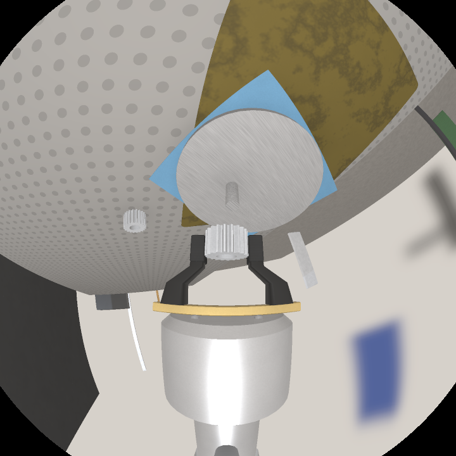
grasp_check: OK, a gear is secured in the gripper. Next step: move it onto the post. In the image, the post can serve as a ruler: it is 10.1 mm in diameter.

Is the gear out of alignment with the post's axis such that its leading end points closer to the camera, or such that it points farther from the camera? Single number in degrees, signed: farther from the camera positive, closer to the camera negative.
-18
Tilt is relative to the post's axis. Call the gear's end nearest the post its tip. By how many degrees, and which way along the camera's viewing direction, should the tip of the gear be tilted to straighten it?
18° away from the camera
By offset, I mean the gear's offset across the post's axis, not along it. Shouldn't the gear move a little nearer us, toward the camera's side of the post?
Yes
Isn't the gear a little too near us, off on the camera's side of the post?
No
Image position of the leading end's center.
(226, 231)
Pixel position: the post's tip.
(232, 206)
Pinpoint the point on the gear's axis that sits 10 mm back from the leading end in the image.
(226, 246)
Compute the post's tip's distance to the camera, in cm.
12.5 cm
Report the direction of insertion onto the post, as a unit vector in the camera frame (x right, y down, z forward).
[0.00, -0.77, 0.64]
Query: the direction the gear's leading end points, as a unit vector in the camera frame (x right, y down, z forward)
[0.00, -0.93, 0.37]
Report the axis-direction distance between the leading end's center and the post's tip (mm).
20.8
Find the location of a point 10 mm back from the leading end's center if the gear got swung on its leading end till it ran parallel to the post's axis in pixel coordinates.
(226, 244)
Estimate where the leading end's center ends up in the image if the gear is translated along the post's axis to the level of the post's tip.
(226, 209)
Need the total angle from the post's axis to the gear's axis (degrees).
18
